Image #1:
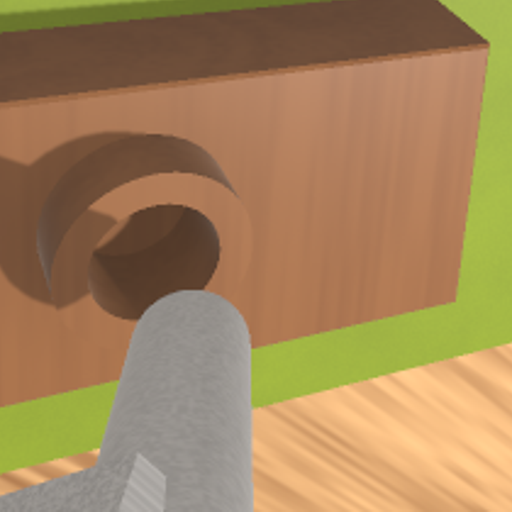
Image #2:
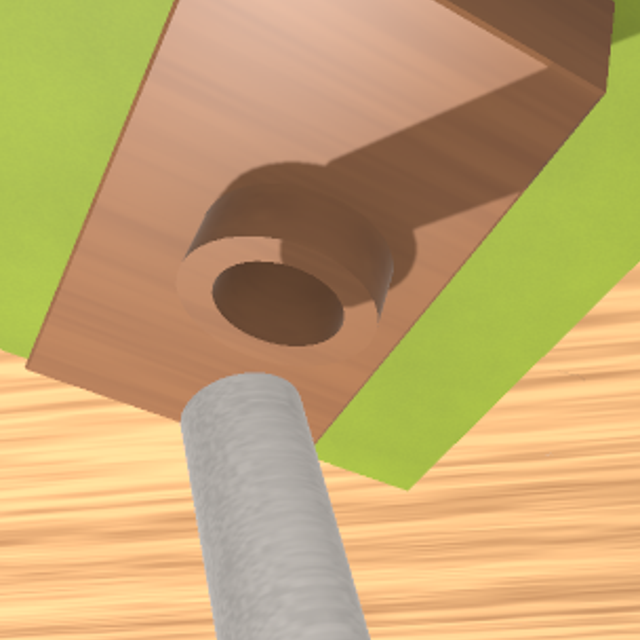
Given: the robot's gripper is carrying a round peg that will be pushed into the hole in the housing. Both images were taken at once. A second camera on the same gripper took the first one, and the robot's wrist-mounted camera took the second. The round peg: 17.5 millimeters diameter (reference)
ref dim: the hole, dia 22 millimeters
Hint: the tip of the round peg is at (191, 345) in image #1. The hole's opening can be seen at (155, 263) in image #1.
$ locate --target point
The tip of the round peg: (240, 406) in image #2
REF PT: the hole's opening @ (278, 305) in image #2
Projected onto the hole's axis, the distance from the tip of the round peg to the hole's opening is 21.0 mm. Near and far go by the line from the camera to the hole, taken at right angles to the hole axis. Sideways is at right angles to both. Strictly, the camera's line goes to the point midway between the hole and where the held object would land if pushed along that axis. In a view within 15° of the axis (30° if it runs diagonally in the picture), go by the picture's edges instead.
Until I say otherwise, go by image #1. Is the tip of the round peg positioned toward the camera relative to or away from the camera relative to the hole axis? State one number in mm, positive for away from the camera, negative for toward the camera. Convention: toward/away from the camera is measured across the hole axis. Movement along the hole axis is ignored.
-0.1

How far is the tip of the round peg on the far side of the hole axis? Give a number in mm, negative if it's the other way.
-0.1

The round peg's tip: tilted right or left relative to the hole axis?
Right

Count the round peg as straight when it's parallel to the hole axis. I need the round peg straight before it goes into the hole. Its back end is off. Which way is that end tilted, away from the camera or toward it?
Toward the camera.

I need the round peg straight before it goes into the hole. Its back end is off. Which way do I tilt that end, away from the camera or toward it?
Away from the camera.

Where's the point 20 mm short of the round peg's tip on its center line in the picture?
(184, 398)

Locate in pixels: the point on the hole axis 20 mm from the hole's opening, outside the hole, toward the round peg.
(189, 340)

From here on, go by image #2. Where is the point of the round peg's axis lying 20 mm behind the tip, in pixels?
(262, 503)

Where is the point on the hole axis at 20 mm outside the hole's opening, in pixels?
(242, 400)

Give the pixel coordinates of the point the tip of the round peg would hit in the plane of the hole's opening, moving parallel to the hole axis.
(279, 305)

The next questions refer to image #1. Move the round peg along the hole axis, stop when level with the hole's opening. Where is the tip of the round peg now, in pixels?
(154, 263)
